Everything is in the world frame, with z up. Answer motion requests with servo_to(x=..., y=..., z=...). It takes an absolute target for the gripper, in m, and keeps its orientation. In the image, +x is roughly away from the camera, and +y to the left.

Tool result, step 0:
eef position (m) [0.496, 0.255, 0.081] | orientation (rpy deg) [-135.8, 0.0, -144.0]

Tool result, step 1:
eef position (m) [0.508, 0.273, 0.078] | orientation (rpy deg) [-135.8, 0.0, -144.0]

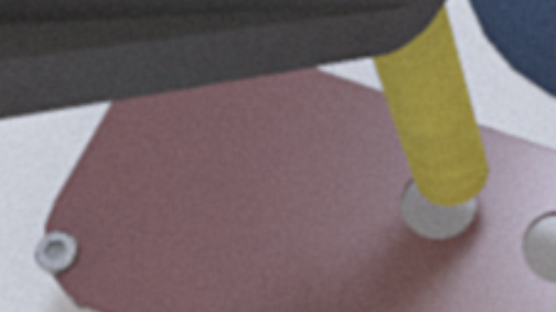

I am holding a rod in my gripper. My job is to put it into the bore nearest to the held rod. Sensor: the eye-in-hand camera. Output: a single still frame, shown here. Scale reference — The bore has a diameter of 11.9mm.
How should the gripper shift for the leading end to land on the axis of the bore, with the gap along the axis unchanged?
servo_to(x=0.507, y=0.275, z=0.078)
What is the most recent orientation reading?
[-135.8, 0.0, -144.0]
